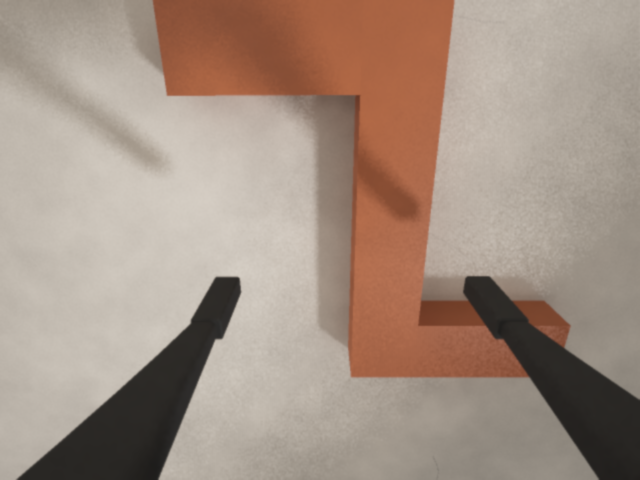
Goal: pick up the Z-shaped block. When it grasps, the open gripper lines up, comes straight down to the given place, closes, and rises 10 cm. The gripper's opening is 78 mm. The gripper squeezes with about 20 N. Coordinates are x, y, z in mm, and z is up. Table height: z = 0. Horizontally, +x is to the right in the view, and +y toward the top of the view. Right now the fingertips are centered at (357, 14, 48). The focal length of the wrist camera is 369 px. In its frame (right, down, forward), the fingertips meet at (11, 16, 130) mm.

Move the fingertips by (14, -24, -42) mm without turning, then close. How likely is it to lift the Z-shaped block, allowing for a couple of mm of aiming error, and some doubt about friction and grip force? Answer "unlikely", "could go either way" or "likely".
likely
